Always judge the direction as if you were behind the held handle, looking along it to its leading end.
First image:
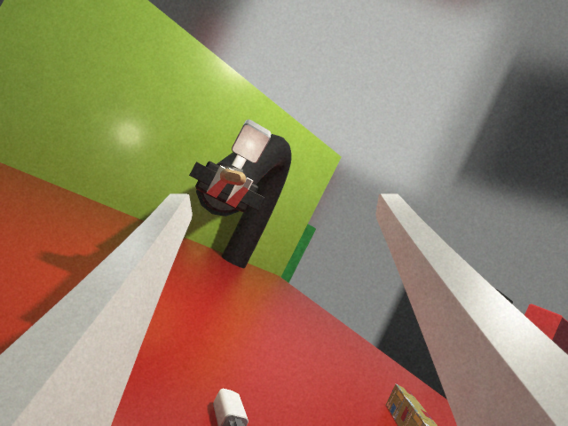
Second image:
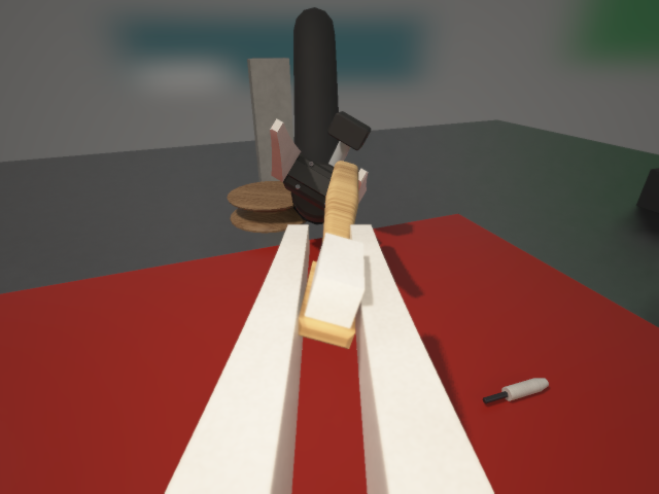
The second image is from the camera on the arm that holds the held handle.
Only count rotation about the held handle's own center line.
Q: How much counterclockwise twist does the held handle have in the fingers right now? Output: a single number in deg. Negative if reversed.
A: -16
